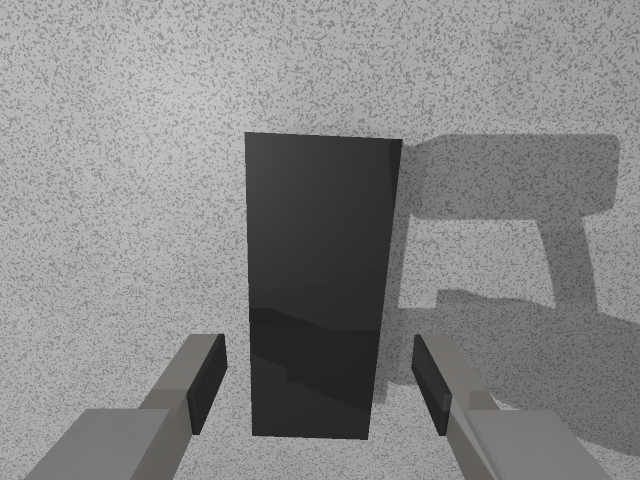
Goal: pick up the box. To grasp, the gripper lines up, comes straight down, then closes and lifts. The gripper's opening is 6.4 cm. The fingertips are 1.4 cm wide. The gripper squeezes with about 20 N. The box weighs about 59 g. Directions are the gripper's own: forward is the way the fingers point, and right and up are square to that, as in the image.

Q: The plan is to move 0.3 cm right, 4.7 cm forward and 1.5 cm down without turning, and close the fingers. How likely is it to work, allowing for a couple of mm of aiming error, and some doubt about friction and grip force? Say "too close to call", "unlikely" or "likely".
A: too close to call

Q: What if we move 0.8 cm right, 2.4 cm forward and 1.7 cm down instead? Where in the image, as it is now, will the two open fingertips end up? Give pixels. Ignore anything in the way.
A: [264, 348] and [412, 348]

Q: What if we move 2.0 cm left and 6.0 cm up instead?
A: [137, 170] and [360, 171]

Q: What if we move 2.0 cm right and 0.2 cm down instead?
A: [286, 354] and [471, 355]
